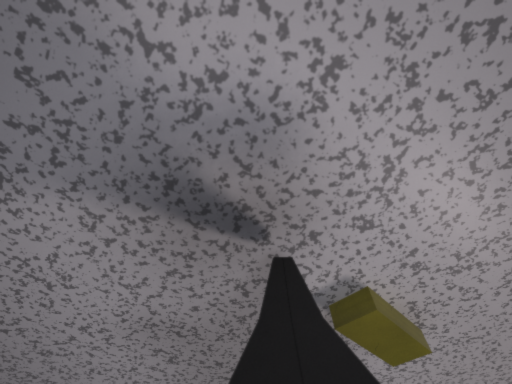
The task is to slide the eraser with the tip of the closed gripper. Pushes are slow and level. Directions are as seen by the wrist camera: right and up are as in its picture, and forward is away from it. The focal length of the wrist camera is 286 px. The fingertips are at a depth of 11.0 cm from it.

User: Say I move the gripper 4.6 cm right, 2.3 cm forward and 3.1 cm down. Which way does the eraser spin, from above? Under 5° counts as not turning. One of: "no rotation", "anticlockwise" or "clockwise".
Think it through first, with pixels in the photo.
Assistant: The push goes from (282, 261) to (377, 316).
In the photo, it goes mostly right.
The center of mass is at (381, 329). Projected to the push's height, it's at (383, 333).
The push's line passes above the center of mass.
Pushing right, above the center of mass, turns it clockwise.
Answer: clockwise
